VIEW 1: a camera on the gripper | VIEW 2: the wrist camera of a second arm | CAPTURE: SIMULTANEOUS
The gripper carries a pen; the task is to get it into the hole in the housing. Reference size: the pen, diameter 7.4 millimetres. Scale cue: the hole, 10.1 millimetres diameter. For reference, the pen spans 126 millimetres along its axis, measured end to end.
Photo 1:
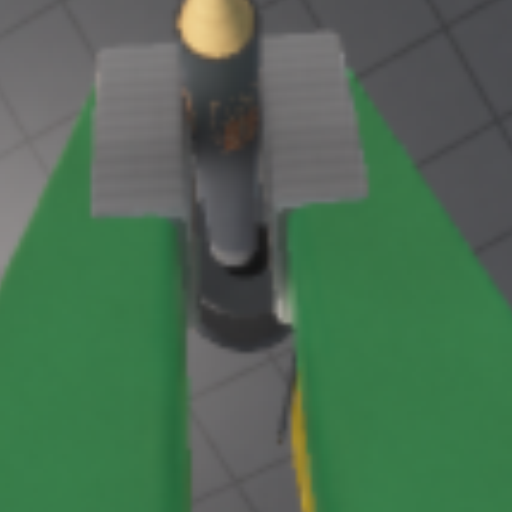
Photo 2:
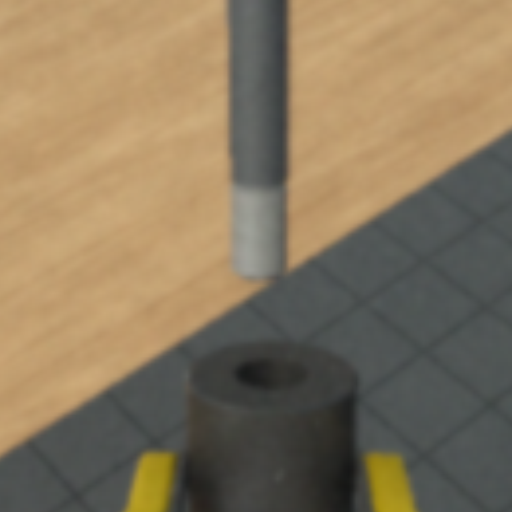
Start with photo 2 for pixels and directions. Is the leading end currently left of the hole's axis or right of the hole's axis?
Left
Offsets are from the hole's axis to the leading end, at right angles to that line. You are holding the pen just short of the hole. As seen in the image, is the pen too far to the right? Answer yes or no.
No
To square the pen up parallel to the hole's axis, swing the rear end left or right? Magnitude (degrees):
0.0 degrees
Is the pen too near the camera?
Yes
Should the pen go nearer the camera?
No
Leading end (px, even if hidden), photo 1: [233, 243]
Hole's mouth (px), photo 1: [245, 249]
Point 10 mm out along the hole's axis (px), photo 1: [245, 239]
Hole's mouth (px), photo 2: [271, 373]
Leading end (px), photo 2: [259, 274]
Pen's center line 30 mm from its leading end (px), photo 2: [258, 38]
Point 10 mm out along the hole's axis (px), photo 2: [271, 304]
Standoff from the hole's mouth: 15.0 mm
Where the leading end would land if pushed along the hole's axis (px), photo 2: [260, 379]
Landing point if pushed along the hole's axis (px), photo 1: [234, 258]
